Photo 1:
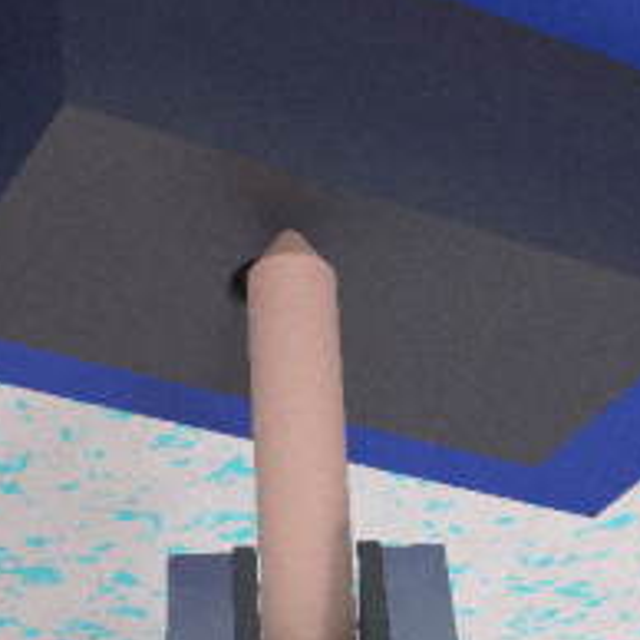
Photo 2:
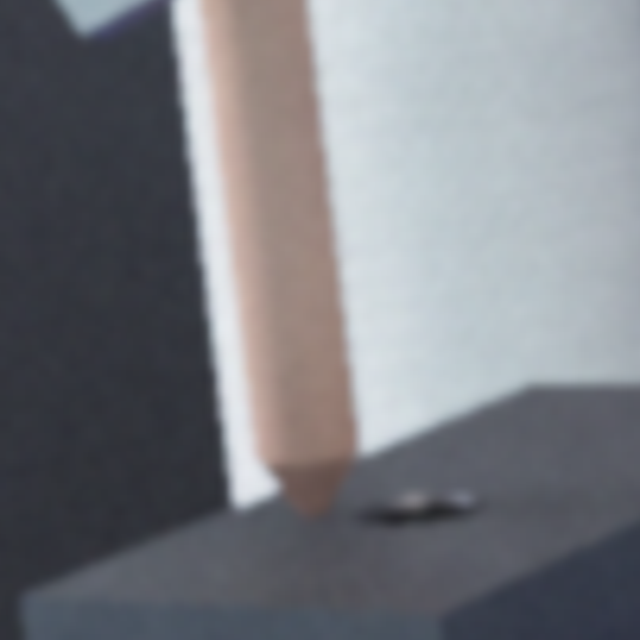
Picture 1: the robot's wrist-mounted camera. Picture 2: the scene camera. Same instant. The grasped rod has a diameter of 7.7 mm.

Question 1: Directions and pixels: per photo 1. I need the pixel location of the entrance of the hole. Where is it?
(277, 285)
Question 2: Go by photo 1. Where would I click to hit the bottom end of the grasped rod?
(289, 236)
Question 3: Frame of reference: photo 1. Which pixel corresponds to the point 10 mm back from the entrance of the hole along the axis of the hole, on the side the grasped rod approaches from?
(286, 379)
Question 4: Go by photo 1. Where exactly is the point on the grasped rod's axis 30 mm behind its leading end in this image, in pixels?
(304, 537)
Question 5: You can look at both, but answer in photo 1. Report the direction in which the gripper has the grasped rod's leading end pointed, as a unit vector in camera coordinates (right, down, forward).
[-0.08, -0.90, 0.43]
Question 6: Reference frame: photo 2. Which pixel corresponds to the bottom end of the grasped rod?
(314, 513)
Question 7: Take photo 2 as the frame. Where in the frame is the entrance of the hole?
(420, 509)
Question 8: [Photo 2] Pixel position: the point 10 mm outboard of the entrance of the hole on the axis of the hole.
(406, 370)
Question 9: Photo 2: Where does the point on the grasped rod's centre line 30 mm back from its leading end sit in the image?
(264, 94)
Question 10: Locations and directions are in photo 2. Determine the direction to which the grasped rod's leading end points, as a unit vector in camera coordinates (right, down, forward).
[0.08, 0.96, 0.26]
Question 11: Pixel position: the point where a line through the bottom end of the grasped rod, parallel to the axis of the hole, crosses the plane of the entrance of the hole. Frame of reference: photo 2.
(315, 515)
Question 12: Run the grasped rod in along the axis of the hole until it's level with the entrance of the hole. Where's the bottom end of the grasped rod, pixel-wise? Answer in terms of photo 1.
(288, 235)
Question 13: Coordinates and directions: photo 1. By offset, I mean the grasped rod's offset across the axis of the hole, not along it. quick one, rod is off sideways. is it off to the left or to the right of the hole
to the right
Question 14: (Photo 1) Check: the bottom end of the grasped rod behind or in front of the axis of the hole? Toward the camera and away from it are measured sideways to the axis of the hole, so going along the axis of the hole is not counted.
in front
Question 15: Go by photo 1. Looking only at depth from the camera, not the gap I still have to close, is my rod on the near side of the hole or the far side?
It's on the near side.
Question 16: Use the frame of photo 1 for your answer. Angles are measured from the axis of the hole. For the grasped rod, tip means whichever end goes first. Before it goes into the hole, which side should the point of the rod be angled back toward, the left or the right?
It should be angled back toward the left.
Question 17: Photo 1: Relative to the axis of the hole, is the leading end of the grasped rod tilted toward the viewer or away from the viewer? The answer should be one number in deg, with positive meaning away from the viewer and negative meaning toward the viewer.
0.8
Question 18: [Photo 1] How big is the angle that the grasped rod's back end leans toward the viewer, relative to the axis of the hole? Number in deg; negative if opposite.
0.8
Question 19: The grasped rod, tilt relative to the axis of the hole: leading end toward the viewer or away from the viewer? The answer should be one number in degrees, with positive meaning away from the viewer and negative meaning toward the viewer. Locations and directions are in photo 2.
2.1
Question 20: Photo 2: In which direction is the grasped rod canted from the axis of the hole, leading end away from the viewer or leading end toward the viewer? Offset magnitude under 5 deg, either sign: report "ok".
ok
